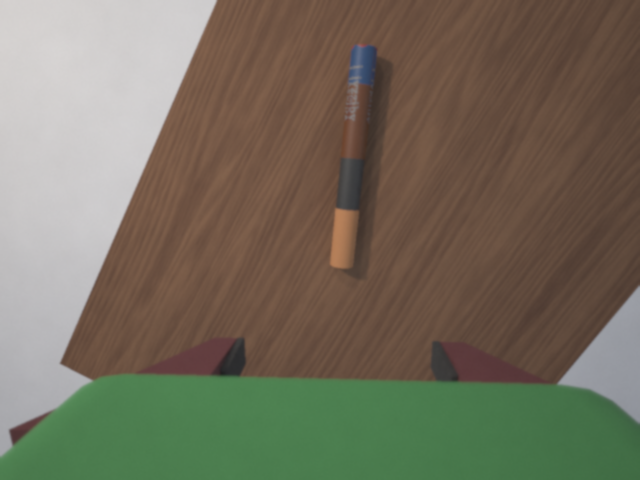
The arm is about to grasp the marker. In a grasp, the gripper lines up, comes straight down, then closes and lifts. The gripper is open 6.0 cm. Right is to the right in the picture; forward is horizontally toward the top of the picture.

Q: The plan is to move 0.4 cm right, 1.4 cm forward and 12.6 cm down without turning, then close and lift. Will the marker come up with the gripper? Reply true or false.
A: false

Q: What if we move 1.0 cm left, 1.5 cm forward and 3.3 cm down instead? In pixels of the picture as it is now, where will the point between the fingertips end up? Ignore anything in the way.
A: (312, 274)

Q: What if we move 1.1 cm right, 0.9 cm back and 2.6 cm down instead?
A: (364, 338)

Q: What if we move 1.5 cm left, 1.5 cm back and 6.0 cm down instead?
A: (308, 315)

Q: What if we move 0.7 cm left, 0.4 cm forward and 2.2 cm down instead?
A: (320, 311)
